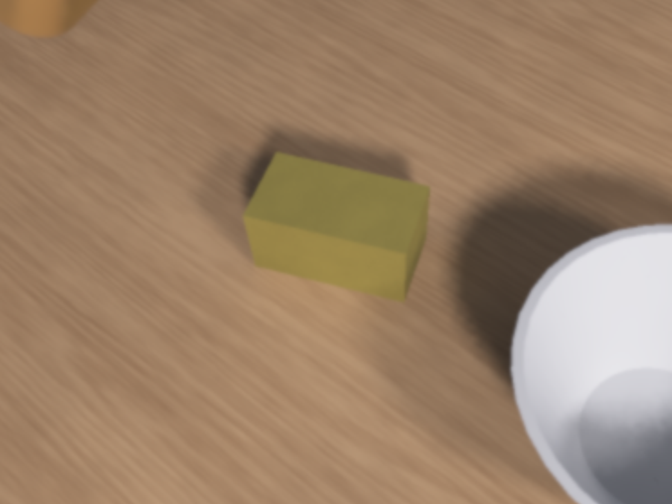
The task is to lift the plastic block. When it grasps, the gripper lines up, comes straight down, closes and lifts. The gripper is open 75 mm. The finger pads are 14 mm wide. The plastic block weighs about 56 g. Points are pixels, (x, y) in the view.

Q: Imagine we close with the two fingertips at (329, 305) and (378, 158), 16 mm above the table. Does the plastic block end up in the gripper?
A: Yes
